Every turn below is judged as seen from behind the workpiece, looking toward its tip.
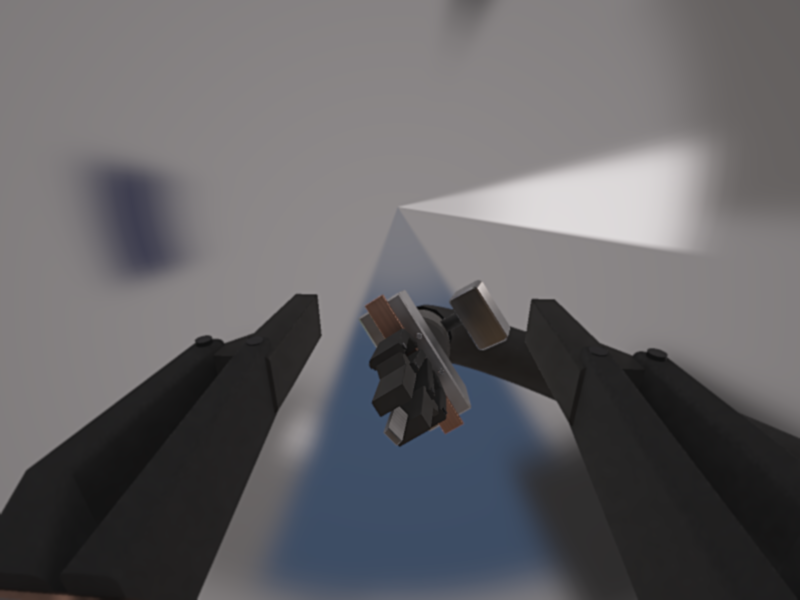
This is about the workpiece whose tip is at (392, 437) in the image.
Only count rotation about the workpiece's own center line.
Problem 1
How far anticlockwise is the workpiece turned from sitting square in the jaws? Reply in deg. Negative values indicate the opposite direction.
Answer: -14

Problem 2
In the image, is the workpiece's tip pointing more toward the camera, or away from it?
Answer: toward
